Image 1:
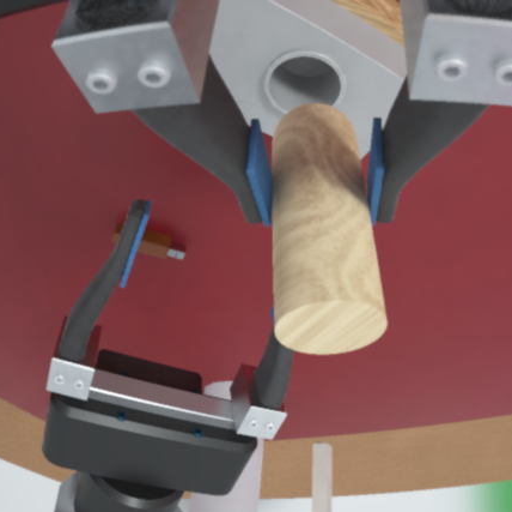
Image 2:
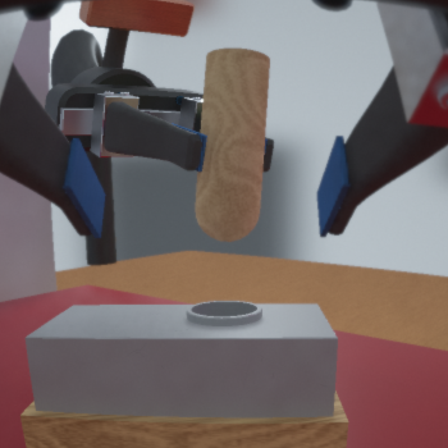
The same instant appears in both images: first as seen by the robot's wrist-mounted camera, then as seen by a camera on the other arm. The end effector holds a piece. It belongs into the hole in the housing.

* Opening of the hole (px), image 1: (304, 86)
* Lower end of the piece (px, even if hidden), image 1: (312, 119)
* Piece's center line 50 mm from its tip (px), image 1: (323, 247)
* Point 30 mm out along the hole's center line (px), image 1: (300, 140)
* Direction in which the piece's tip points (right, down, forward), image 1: [-0.09, -0.85, 0.51]
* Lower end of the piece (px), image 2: (225, 241)
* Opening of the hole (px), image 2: (224, 308)
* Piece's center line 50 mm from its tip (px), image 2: (234, 112)
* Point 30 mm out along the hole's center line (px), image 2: (222, 229)
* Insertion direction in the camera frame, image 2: [0.02, 0.97, 0.23]
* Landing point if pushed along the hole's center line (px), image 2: (226, 305)
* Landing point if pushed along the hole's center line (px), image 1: (315, 76)

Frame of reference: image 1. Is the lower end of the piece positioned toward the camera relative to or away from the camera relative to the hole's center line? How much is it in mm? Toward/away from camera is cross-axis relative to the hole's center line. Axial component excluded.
Toward, 5 mm

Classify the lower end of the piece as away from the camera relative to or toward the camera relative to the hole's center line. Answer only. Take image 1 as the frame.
Toward

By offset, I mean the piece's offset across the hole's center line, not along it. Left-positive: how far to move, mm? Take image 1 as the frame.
3 mm

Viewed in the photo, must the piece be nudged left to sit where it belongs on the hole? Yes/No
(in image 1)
Yes

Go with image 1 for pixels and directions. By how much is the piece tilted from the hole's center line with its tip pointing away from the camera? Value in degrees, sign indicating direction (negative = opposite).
-1

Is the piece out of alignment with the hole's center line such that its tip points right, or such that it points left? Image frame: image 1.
Left
